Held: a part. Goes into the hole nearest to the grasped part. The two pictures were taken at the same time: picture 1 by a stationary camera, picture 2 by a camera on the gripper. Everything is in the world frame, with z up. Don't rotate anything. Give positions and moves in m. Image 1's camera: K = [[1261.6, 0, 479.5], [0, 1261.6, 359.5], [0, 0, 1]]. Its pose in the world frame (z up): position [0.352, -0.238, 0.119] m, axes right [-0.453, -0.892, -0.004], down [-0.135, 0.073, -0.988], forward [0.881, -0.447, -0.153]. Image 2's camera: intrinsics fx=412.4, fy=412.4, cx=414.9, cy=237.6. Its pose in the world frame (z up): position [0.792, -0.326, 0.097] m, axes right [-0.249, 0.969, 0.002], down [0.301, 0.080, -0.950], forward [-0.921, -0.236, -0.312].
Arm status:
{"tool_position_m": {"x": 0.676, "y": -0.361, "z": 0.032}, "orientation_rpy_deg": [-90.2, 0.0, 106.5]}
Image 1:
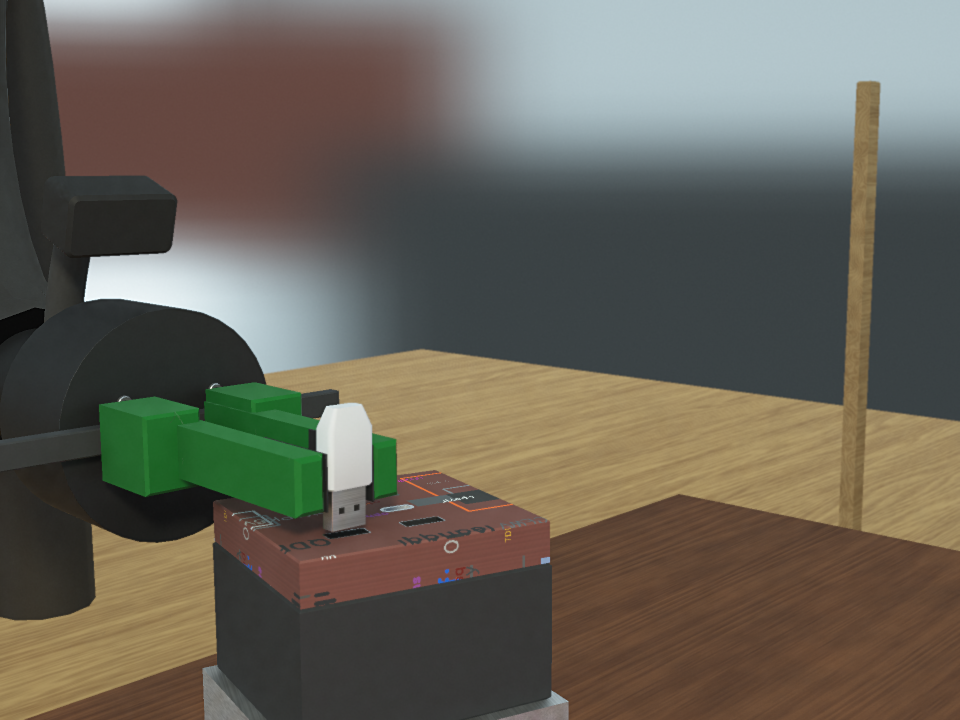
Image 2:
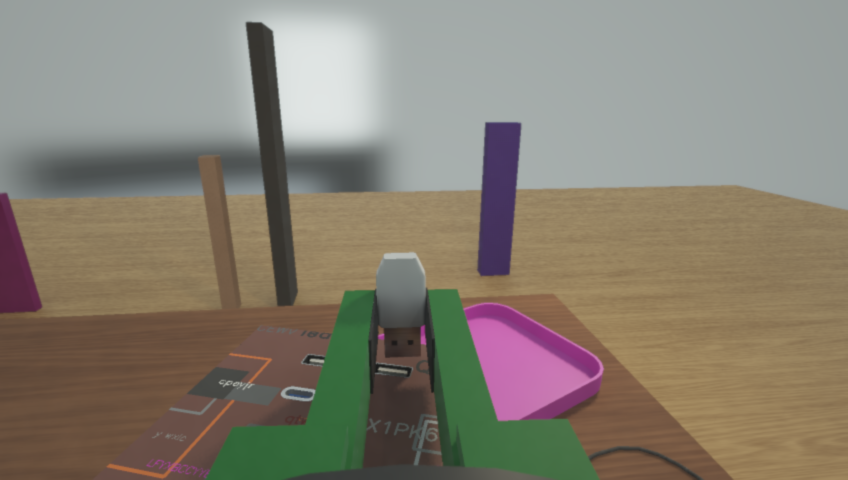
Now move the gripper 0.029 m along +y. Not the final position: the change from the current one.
{"x": 0.000, "y": 0.029, "z": 0.000}
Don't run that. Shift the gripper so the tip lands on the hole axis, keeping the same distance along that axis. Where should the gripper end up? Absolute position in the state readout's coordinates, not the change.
{"x": 0.681, "y": -0.363, "z": 0.032}
